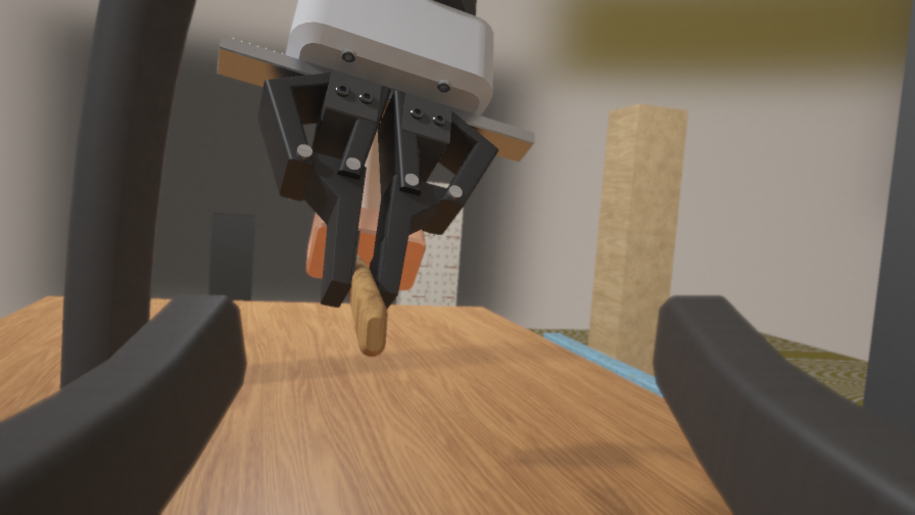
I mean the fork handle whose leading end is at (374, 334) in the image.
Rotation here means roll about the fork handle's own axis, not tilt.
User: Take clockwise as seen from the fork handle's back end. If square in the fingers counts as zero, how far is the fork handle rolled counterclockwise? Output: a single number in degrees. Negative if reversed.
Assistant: -10
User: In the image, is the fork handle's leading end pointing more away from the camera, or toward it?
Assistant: toward
